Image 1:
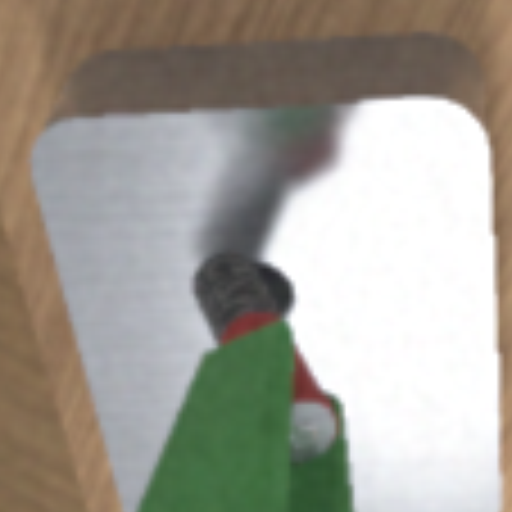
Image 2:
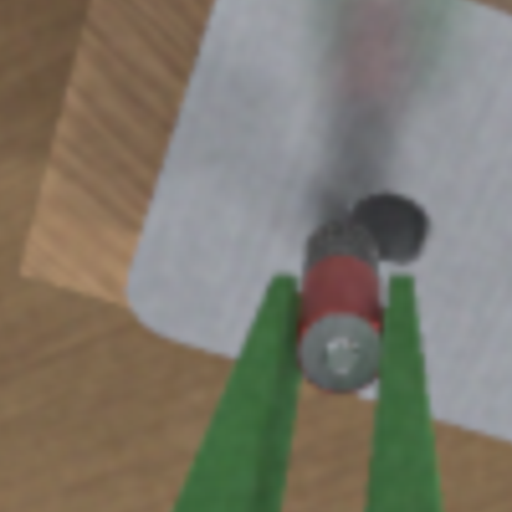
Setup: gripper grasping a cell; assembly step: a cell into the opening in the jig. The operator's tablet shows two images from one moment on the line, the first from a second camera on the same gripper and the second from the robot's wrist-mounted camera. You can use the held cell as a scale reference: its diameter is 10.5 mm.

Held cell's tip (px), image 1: (224, 281)
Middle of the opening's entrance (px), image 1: (256, 295)
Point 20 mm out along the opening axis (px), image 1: (241, 369)
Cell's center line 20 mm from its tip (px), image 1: (256, 343)
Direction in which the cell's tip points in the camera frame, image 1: [-0.34, -0.53, 0.78]
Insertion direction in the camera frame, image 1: [0.02, -0.62, 0.78]
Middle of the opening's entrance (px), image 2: (386, 230)
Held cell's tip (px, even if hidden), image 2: (341, 255)
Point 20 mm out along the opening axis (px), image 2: (378, 316)
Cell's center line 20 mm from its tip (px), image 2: (341, 294)
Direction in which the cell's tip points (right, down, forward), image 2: [-0.10, -0.31, 0.94]
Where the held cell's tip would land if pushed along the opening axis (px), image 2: (343, 240)
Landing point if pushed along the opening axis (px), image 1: (227, 268)
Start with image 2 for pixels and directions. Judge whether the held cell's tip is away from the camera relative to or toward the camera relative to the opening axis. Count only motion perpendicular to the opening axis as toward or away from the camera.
Away
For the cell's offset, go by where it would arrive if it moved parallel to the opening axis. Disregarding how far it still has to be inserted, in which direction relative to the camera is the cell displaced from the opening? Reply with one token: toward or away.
away
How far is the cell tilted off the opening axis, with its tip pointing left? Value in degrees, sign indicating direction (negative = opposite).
+2
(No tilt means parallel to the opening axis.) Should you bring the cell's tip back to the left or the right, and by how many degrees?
The right, 2°
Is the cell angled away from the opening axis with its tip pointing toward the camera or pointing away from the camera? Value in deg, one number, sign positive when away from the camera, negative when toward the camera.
+22
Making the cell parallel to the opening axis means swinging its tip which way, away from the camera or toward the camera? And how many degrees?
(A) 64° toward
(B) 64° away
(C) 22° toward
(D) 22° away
C
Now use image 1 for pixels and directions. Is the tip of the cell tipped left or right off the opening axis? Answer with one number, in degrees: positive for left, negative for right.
+19
